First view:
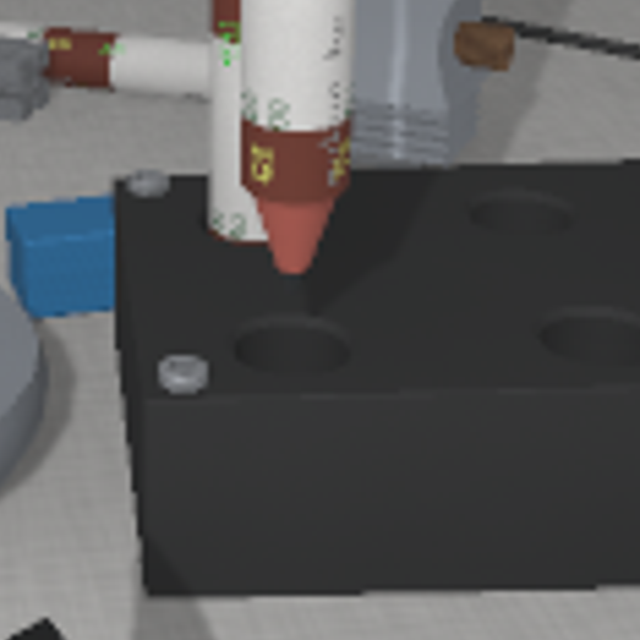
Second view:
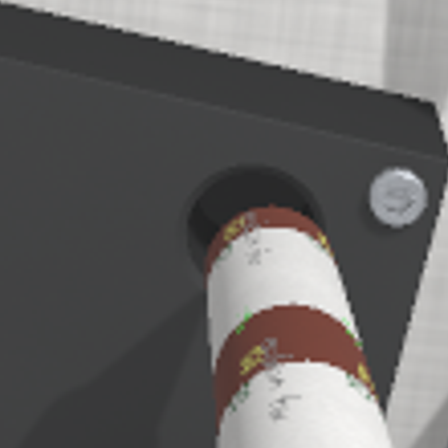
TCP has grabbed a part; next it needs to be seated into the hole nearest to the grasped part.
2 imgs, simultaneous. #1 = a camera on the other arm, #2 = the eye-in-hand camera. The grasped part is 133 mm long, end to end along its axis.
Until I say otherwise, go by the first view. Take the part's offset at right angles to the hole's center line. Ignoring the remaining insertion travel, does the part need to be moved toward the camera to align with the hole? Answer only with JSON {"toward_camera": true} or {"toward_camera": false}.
{"toward_camera": false}
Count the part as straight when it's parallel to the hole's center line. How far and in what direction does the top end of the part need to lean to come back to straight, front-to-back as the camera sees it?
4° away from the camera
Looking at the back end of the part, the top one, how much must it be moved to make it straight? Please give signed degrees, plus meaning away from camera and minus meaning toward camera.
+4°
